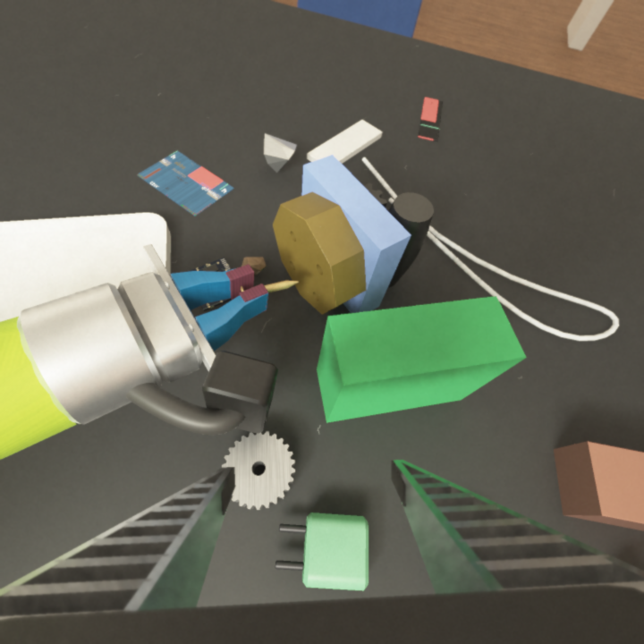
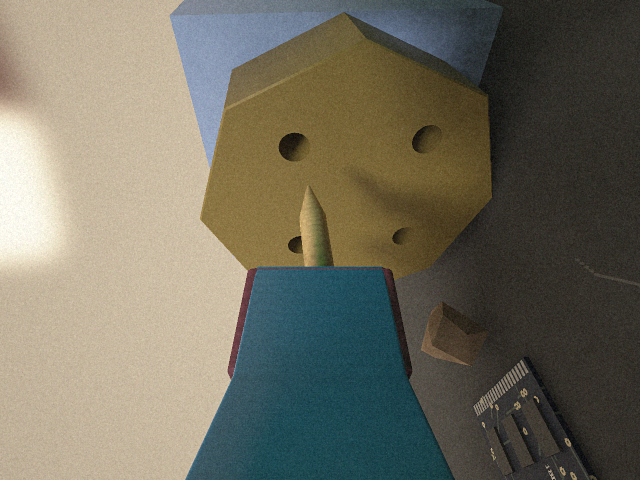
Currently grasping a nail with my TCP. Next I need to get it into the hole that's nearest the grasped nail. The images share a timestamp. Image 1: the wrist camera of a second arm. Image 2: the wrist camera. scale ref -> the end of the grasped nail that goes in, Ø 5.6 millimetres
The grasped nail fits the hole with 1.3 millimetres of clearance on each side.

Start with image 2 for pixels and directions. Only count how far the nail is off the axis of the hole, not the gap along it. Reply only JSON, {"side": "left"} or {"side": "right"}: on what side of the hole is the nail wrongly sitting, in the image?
{"side": "right"}

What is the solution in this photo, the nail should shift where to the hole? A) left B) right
A

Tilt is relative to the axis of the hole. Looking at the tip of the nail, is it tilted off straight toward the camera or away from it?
Toward

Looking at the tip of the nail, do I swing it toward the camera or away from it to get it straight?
Away
